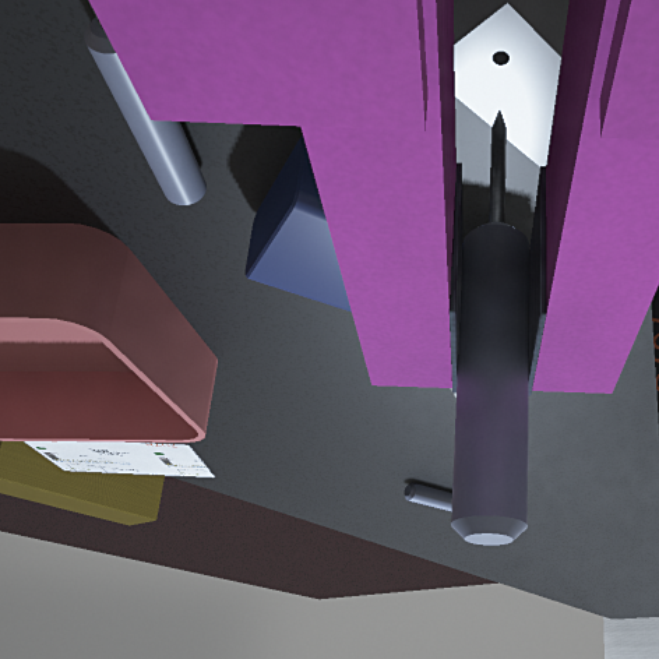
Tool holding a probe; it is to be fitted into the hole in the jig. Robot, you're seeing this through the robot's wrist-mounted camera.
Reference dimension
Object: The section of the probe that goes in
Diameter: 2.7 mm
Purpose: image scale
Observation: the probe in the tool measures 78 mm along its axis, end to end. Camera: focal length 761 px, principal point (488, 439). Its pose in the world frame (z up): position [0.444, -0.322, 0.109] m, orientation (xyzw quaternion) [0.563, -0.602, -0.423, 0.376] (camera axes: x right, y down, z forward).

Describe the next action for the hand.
It's lined up and straight, so slide it straight in.
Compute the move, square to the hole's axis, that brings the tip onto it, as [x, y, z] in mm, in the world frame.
[0.0, 0.0, 0.0]
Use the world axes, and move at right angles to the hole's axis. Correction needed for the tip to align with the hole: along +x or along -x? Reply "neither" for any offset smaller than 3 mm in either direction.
neither
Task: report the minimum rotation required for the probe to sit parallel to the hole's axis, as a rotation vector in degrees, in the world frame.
[0, 0, 0]
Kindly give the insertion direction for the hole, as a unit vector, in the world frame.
[0.00, 0.00, -1.00]
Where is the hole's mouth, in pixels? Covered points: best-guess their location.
(500, 58)
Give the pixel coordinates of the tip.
(499, 110)
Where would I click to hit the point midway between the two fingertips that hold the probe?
(493, 328)
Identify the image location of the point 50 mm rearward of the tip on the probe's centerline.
(493, 361)
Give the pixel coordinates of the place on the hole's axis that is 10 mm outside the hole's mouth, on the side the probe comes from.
(499, 100)
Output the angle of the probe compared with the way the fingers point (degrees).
90°
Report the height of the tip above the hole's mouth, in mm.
12.4 mm
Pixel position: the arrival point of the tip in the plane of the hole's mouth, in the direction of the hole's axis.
(500, 58)
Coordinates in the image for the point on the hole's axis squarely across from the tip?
(499, 110)
